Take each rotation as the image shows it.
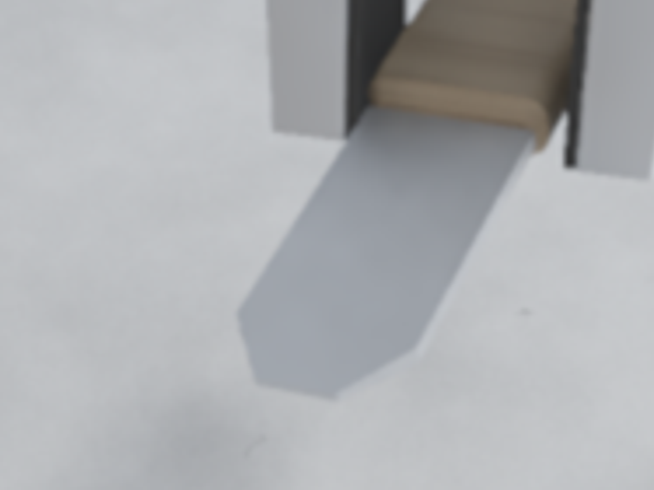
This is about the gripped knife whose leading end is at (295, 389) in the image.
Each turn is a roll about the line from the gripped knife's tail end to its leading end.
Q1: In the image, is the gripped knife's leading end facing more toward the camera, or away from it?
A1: Toward

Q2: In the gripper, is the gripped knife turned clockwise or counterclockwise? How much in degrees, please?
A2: Counterclockwise, 4.1 degrees
